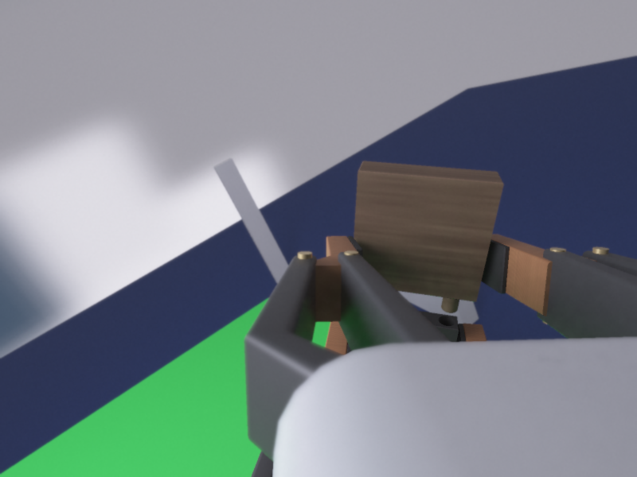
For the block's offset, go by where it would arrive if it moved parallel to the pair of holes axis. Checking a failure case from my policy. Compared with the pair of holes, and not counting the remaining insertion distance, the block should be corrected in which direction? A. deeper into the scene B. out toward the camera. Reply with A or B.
A
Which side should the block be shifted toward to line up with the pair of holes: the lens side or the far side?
the far side
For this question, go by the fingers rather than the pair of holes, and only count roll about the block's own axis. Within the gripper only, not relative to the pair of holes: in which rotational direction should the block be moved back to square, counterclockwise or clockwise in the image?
Counterclockwise
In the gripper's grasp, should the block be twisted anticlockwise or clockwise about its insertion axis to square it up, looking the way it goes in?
Anticlockwise
